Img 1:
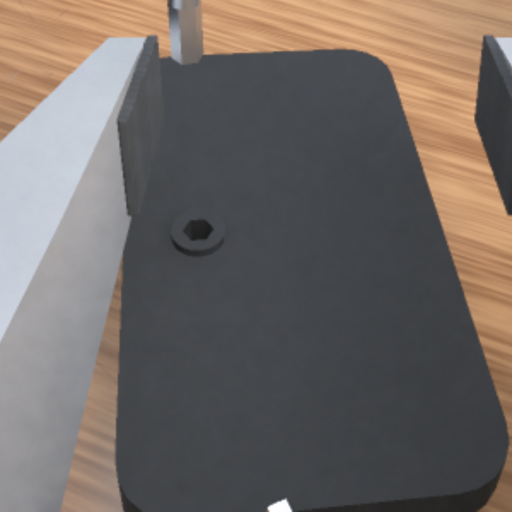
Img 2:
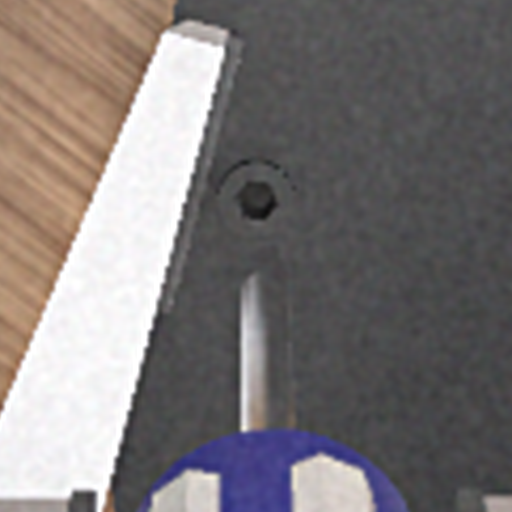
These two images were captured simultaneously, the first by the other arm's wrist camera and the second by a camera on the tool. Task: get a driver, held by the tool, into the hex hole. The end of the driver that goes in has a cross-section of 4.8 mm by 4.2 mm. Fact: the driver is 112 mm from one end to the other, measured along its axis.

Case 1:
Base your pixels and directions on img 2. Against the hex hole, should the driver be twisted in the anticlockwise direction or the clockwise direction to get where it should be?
clockwise
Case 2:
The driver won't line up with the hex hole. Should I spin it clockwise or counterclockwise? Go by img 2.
Spin it 8° clockwise.
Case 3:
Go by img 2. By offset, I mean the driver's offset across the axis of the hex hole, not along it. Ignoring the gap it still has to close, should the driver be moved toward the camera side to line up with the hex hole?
No
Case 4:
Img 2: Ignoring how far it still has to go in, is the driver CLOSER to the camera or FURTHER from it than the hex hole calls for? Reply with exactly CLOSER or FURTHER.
CLOSER
